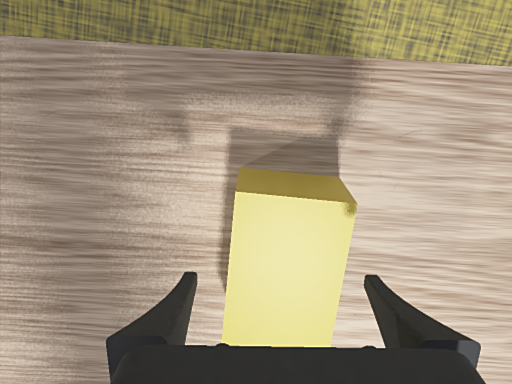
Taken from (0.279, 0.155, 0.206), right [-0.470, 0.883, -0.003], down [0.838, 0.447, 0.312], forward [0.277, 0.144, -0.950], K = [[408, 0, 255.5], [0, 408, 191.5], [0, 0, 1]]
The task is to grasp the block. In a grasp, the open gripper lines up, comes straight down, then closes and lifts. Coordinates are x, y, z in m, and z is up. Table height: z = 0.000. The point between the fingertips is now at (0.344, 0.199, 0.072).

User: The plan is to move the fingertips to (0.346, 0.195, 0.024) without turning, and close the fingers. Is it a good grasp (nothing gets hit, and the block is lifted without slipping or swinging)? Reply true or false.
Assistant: false
